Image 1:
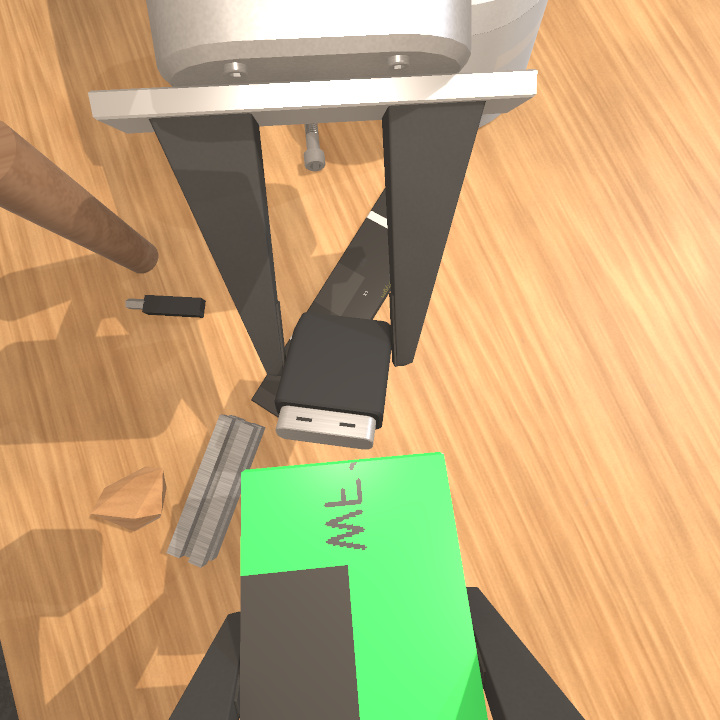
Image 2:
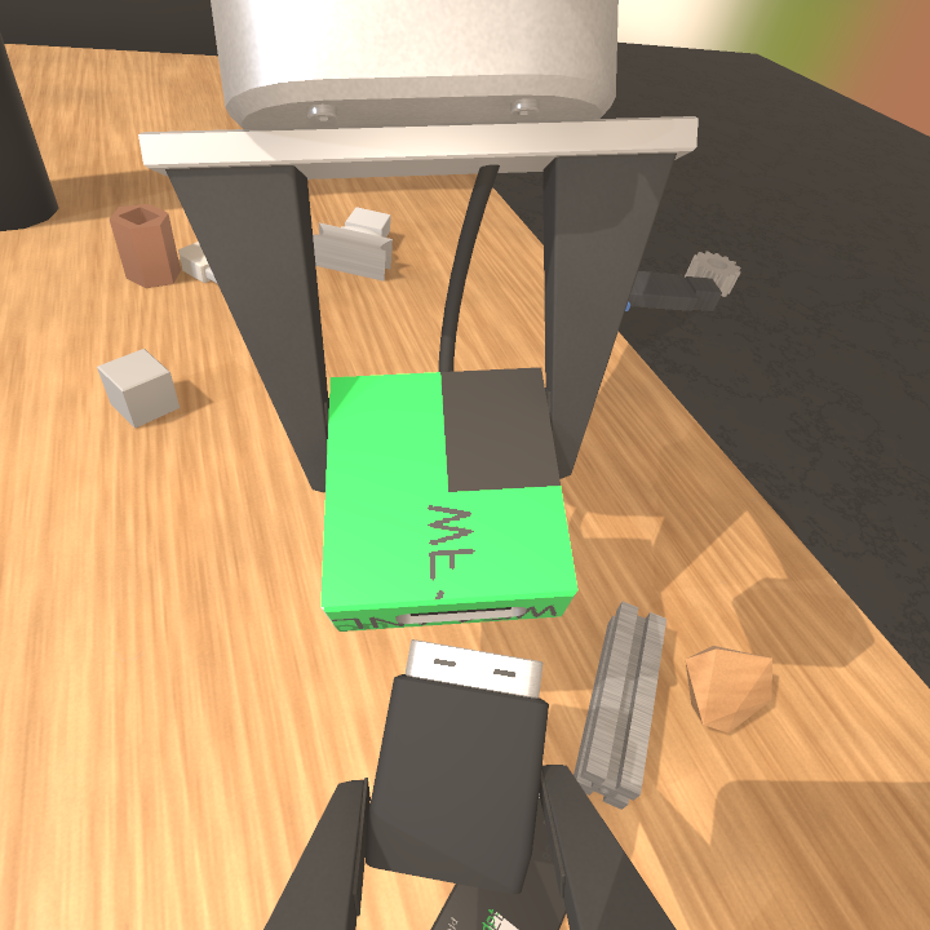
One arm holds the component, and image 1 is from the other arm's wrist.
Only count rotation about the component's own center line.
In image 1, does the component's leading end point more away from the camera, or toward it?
toward

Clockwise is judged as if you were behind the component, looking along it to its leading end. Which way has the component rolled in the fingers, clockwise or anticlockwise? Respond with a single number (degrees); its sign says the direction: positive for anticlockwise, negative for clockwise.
1

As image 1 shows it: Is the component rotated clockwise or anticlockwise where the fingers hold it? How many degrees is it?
1° clockwise

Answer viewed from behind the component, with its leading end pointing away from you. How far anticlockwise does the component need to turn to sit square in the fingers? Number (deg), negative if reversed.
-1
